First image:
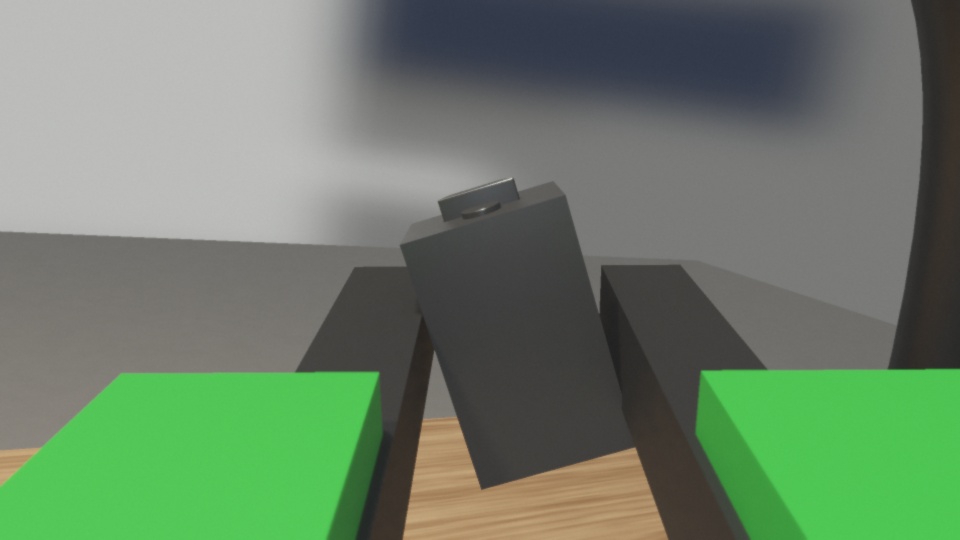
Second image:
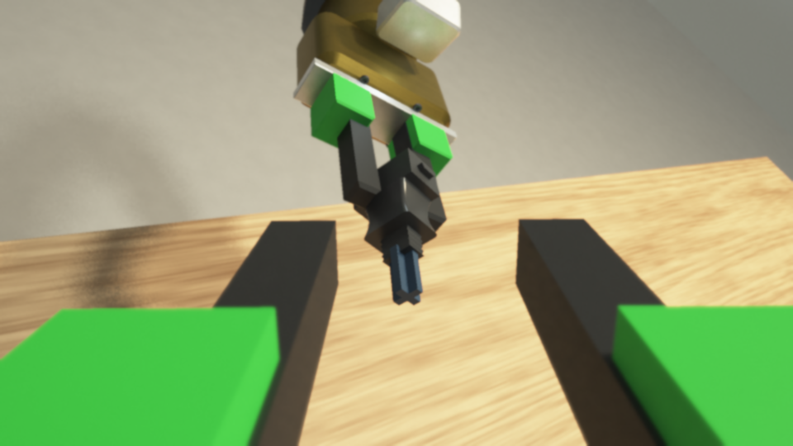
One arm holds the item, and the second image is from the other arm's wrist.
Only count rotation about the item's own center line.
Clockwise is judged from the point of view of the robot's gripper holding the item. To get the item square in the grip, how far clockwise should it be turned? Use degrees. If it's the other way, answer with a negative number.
16.4

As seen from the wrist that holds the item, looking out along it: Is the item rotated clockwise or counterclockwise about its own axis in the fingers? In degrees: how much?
Counterclockwise, 16.4°

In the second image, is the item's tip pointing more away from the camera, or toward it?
Toward
